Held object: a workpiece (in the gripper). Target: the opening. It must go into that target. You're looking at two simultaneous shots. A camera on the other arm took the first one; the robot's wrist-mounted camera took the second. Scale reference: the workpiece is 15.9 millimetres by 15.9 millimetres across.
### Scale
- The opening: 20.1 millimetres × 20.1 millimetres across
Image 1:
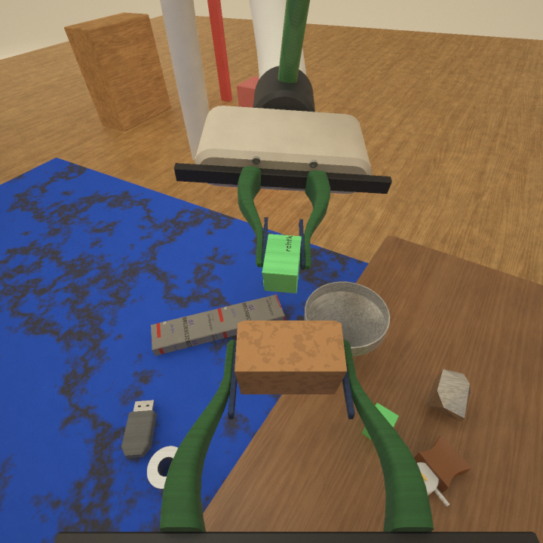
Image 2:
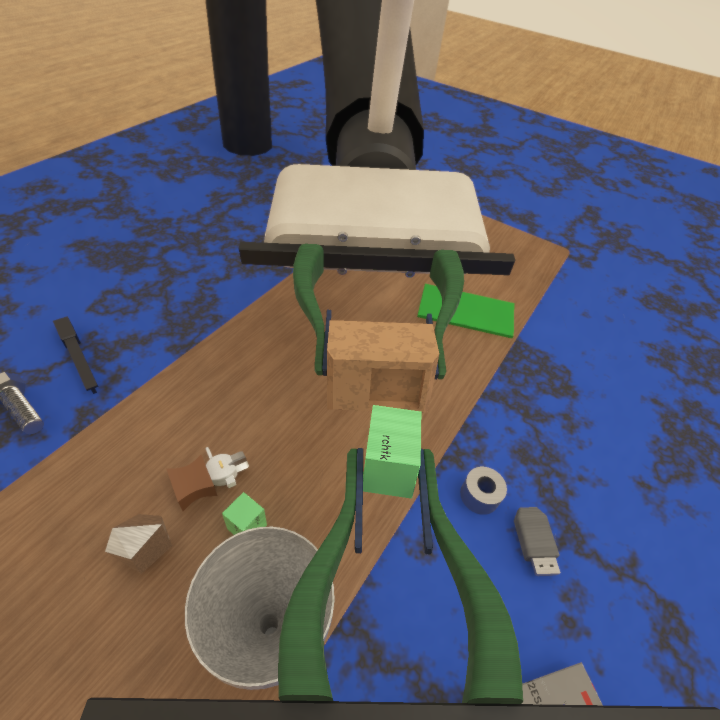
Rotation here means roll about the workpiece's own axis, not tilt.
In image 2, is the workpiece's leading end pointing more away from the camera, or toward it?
away
